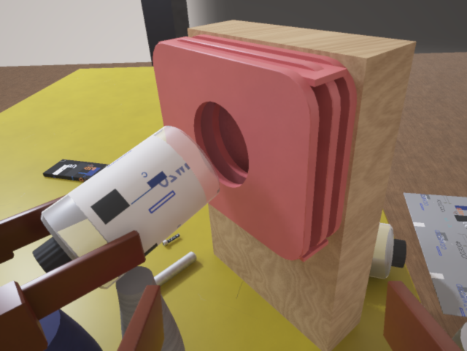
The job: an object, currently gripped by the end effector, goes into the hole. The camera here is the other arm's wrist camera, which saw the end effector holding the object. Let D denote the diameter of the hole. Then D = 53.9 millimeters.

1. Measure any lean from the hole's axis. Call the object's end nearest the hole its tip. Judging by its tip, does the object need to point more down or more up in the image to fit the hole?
down
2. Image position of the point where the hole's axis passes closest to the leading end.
[192, 156]
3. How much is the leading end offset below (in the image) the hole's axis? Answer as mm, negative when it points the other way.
1.8
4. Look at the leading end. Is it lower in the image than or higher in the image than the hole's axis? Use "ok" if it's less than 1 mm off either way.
lower
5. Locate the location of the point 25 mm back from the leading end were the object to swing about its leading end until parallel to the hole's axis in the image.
[153, 176]
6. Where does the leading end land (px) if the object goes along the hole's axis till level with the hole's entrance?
[219, 148]
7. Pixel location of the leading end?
[192, 160]
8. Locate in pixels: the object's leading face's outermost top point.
[169, 128]
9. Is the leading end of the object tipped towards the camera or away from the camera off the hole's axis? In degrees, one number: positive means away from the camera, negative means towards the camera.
-7
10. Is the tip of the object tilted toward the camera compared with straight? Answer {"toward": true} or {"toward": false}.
{"toward": true}
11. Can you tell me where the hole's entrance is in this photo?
[219, 145]
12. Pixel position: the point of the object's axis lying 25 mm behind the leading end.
[158, 186]
